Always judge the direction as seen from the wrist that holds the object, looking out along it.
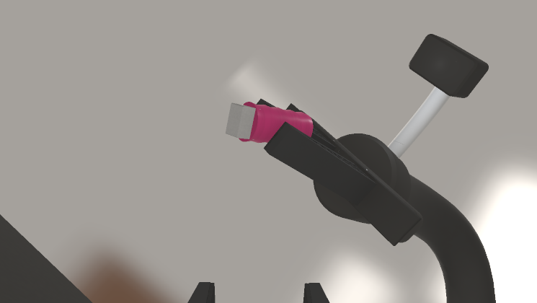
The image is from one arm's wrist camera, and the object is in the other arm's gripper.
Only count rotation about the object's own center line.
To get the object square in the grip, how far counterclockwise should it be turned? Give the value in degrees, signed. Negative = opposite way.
22

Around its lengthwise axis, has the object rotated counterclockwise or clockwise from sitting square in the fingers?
Clockwise
